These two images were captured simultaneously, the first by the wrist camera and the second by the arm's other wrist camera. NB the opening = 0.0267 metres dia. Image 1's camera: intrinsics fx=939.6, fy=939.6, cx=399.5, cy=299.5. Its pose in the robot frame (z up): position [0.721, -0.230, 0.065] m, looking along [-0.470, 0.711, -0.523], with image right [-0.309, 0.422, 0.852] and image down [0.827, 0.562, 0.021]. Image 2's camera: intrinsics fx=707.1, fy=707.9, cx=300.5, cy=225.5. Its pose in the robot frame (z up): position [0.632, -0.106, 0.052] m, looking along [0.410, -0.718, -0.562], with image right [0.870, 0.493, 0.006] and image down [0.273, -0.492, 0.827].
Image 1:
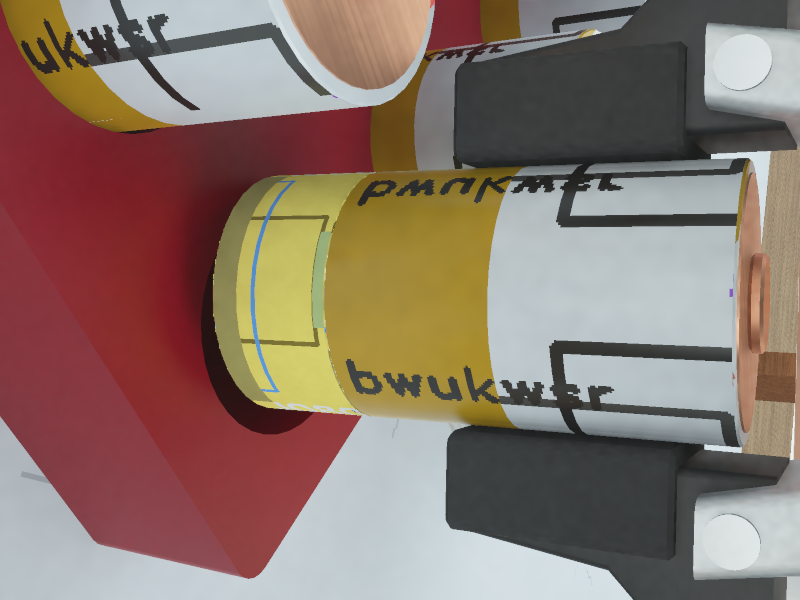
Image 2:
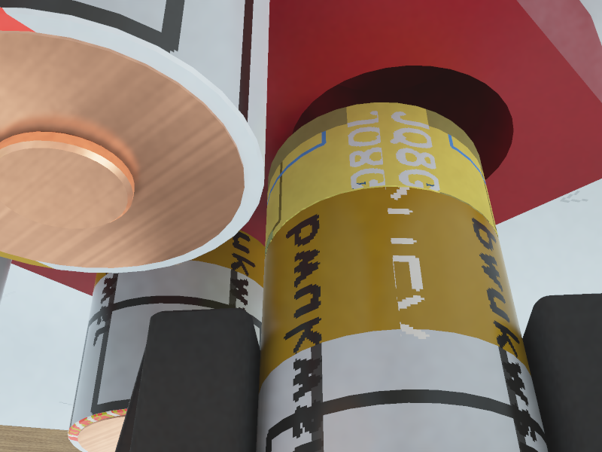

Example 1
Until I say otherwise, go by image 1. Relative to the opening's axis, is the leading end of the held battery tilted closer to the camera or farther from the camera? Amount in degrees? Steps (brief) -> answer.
If it were straight, the held battery would be seen about 51° from end-on
It's seen about 58° from end-on
Its rear end leans 58 - 51 = 7° farther from the camera, so its leading end points closer to the camera
Answer: Closer, 7 degrees
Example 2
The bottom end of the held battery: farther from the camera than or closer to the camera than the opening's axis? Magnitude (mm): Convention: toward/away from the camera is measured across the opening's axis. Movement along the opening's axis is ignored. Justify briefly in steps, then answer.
Image 1: leading end at (279, 292), opening at (280, 320)
Image 2: leading end at (373, 183), opening at (400, 148)
Let g be the gap along the axis, d the offset away from image 1's camera, and s the offset downward in image 1
s ≈ -3.3 mm
In image 1 it looks -0.3 mm out along the axis: 0.78 g + 0.63 d + 0.01 s = -0.3
In image 2 it looks 3.9 mm out along the axis: 0.77 g - 0.64 d + 0.08 s = 3.9
Solving: g = 2.5 mm, d = -3.5 mm
Answer: Closer, 3.5 mm
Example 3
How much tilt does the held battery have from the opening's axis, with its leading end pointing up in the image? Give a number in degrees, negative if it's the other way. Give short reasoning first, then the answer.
Leading end at (279, 292)
50 mm back along its center line: (751, 303)
If it were straight, that would be at (741, 302)
The difference has a component of 0.5 px up in the image
At about 11.42 px/mm, that's 0.5 / 11.42 = 0.0 mm
Its rear end leans asin(0.0 / 50) = 0° that way
Answer: 0
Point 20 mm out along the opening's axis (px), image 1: (429, 326)
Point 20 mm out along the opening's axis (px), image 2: (416, 293)
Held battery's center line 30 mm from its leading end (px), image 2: (394, 408)
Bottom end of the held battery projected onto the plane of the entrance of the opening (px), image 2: (372, 167)
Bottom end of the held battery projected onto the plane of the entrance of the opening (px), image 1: (262, 291)
